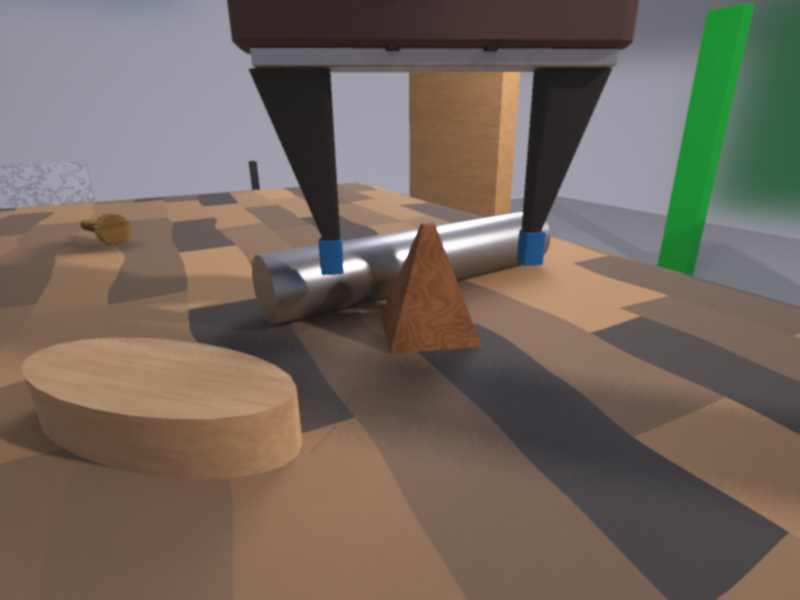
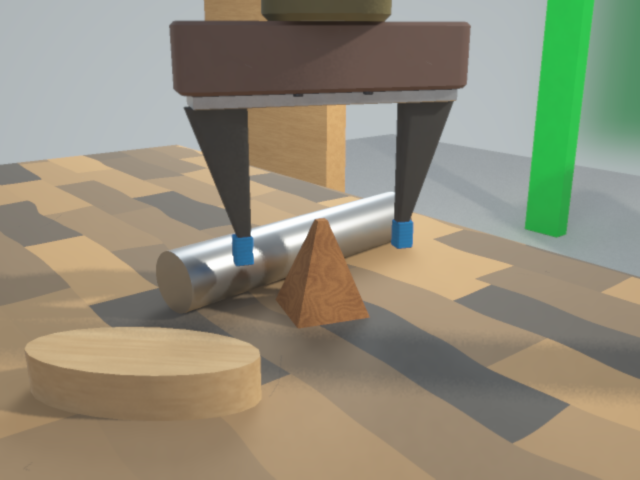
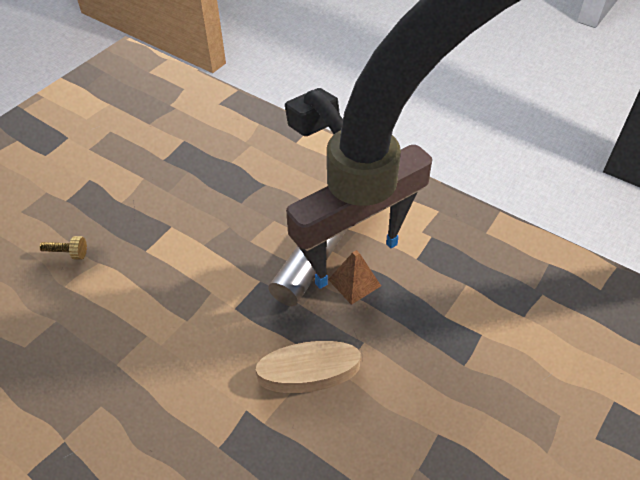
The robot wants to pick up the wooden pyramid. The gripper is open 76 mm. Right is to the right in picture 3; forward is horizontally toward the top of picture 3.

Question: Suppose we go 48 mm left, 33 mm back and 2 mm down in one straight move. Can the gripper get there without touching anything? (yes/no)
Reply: no
